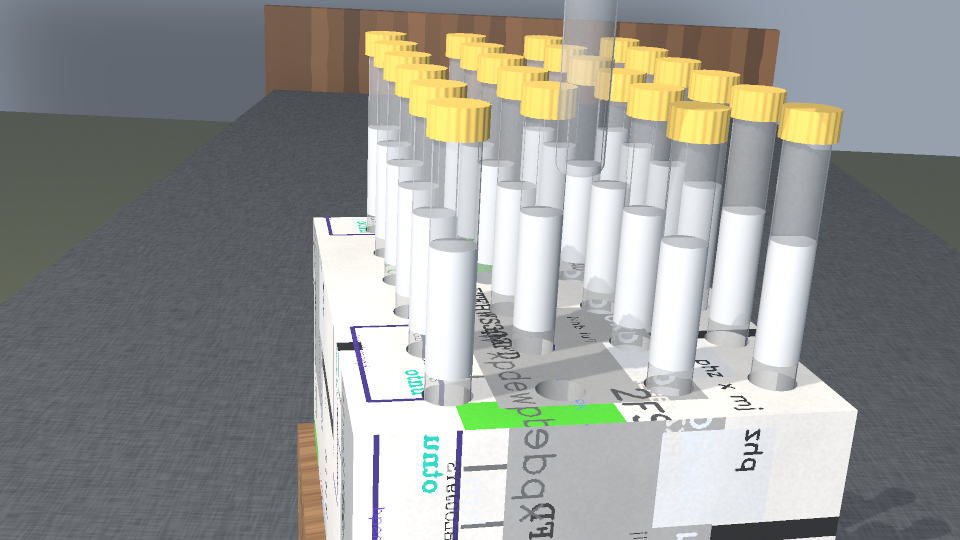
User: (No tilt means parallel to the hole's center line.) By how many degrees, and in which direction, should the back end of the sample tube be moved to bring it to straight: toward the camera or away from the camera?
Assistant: 12°, away from the camera

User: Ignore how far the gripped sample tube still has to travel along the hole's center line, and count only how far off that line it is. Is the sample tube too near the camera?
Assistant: No

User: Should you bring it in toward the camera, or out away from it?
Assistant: In toward the camera
